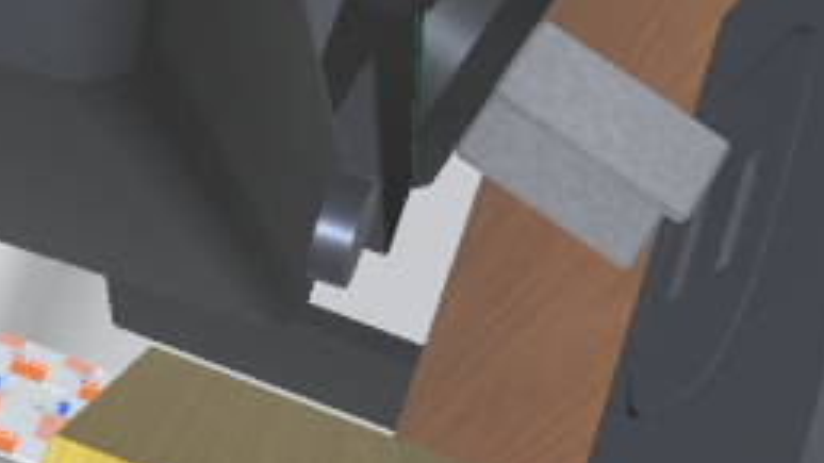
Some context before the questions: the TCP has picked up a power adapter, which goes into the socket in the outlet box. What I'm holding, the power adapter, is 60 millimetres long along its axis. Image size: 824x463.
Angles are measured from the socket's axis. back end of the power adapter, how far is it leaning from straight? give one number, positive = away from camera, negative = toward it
+3°

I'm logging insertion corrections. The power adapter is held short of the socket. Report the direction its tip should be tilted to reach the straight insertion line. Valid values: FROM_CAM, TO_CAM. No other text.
FROM_CAM

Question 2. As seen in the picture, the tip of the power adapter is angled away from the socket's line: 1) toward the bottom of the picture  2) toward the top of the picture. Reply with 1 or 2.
1

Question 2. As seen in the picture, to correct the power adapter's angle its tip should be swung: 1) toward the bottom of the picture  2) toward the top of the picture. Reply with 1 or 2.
2

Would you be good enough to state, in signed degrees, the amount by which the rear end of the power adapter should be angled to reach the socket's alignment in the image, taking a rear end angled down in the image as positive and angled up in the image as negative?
+14°
